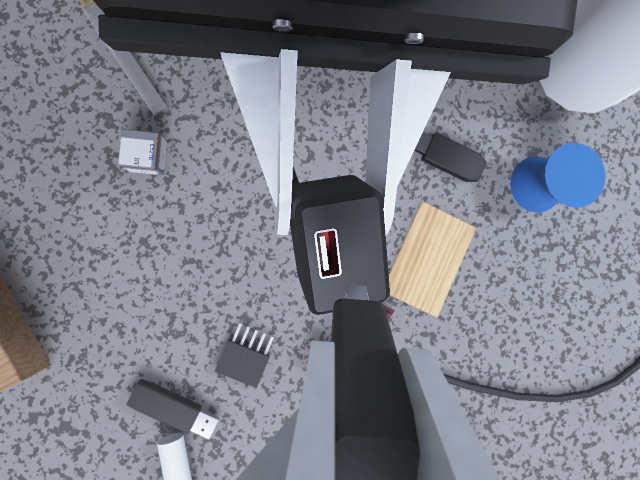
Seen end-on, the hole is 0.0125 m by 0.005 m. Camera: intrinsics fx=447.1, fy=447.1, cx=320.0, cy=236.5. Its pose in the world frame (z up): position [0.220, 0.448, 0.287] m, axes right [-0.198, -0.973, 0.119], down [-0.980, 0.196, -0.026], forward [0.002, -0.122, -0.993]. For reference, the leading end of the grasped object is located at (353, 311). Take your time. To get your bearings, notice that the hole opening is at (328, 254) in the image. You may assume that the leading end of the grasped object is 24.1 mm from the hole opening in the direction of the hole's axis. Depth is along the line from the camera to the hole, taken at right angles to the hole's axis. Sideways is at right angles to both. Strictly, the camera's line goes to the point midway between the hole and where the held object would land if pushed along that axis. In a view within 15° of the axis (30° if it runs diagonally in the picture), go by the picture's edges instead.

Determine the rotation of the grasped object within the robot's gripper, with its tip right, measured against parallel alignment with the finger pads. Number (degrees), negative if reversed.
0
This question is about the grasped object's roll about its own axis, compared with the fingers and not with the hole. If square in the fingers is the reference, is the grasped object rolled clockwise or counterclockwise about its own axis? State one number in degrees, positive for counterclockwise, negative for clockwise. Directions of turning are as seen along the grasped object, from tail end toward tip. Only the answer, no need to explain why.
0
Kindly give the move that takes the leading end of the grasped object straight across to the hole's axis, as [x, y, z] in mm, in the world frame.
[4.4, 0.2, 1.6]
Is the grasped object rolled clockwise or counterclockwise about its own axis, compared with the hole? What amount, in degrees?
clockwise, 11°
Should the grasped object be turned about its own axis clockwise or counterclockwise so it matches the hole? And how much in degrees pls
counterclockwise, 11°
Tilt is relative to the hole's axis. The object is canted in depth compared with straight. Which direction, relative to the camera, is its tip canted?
Away from the camera
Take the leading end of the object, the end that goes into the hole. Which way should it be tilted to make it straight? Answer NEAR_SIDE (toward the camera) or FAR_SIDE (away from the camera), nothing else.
NEAR_SIDE
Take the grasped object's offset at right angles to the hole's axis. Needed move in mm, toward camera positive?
4.5 mm
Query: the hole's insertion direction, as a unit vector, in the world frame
[0.33, 0.00, -0.94]
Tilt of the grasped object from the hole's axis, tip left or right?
right
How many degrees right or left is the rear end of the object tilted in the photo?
9° left.
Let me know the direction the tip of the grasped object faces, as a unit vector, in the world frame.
[0.22, -0.20, -0.96]
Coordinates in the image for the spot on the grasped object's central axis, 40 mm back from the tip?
(365, 431)
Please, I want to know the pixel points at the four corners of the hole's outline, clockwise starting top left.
(316, 233), (334, 230), (339, 273), (321, 277)
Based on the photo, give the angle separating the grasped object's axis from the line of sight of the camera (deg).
23°
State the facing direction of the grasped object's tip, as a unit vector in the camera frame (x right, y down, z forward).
[0.03, -0.23, 0.97]
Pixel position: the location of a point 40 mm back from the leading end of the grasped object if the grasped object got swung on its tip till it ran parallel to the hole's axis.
(428, 447)
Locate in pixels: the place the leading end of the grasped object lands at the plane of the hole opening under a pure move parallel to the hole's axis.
(331, 270)
